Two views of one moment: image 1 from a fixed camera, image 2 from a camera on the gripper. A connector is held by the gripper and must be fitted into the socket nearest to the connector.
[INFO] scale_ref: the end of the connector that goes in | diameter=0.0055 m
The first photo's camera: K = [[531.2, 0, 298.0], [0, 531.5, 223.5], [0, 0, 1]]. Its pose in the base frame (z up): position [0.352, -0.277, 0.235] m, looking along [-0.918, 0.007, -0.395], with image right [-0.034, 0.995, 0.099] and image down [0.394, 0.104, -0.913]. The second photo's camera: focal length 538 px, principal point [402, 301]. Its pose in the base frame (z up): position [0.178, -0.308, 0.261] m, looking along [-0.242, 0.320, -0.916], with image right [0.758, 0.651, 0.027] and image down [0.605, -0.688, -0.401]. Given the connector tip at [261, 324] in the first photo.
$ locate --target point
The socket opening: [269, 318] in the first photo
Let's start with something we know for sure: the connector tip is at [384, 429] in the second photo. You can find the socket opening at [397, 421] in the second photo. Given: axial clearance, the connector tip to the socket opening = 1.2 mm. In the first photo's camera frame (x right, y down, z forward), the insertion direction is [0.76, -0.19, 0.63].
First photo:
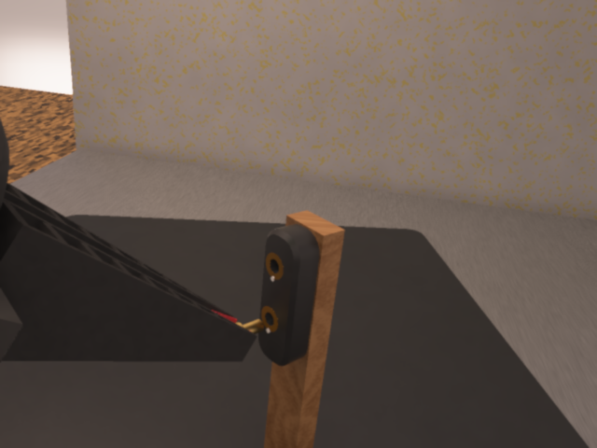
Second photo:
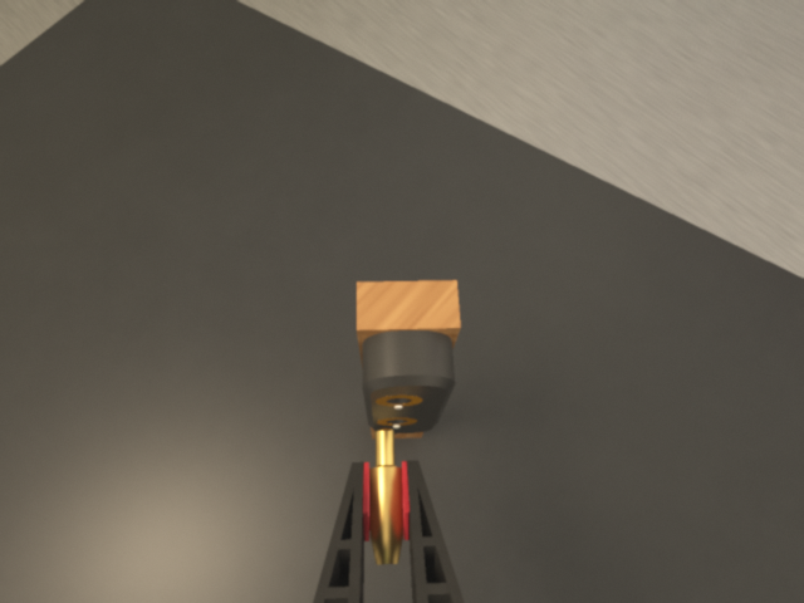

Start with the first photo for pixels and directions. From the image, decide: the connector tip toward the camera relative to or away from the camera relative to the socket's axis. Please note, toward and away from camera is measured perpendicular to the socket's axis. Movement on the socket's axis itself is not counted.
Away
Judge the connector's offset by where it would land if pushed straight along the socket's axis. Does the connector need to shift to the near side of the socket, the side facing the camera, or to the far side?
near
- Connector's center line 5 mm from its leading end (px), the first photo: [252, 328]
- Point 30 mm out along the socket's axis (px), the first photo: [208, 342]
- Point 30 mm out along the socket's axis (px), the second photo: [400, 536]
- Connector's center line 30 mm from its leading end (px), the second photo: [386, 542]
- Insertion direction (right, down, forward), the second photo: [-0.03, -0.92, 0.40]
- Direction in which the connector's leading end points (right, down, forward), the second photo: [-0.03, -0.92, 0.40]
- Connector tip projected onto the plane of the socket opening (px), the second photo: [384, 425]
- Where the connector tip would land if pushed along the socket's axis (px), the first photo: [263, 323]
